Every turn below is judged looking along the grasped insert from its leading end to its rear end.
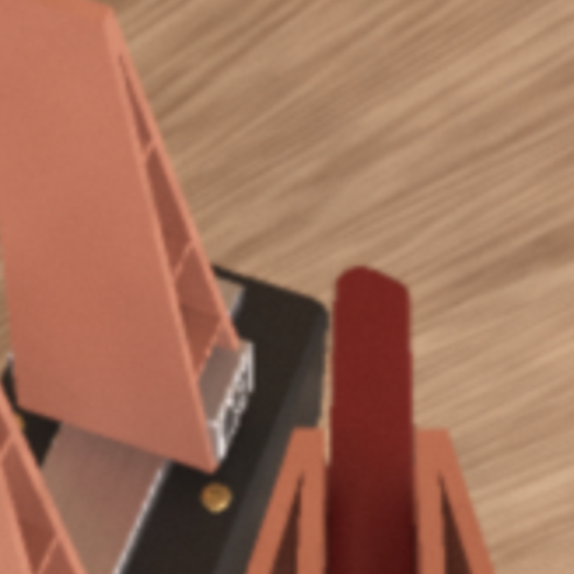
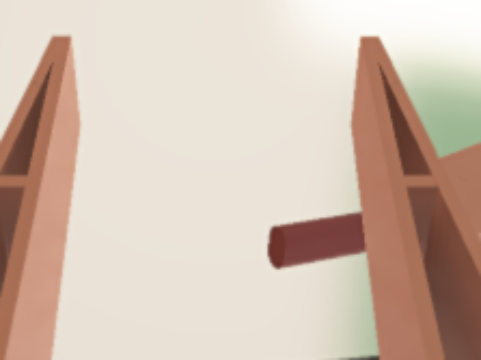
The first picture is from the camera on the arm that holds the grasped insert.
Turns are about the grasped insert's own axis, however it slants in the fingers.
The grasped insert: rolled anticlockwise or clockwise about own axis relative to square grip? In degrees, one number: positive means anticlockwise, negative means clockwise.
30
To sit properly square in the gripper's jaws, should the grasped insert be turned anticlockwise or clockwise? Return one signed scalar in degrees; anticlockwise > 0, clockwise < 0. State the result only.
-30
